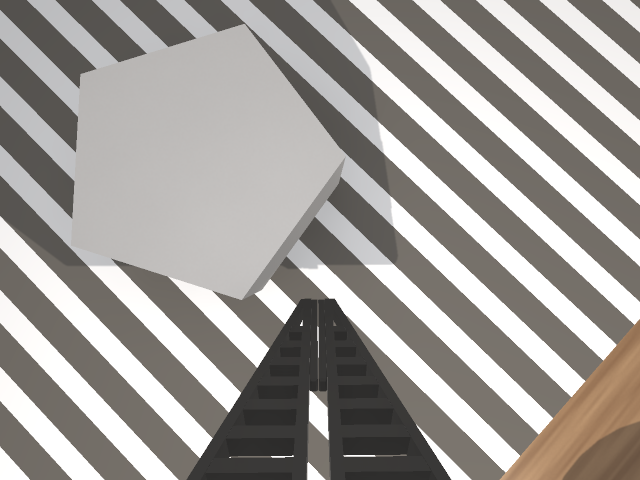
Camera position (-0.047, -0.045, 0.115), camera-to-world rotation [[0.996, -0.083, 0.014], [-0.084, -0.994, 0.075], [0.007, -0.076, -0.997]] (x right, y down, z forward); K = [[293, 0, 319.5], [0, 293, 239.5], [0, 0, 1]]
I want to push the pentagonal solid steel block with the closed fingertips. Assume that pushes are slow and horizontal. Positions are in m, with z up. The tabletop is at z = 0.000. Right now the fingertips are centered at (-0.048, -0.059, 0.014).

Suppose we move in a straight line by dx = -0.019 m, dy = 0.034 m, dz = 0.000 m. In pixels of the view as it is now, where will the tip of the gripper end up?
(255, 209)

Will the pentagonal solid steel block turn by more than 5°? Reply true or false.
false

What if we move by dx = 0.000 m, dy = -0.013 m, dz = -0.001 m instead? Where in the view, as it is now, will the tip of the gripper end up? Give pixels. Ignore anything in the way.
(321, 342)

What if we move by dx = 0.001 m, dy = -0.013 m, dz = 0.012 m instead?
(326, 354)
